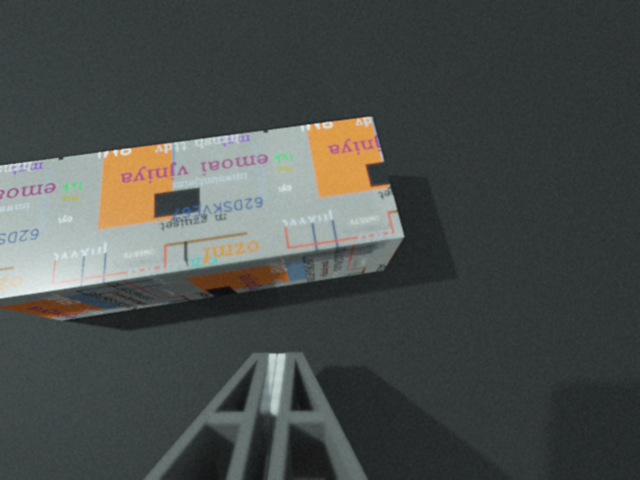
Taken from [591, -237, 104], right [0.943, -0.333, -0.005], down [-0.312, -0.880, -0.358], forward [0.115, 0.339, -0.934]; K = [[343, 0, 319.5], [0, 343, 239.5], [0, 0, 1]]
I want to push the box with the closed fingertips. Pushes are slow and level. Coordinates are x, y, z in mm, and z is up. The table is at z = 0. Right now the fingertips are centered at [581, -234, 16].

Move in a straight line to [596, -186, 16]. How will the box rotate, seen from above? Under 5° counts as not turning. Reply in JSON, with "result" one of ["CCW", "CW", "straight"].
{"result": "CCW"}
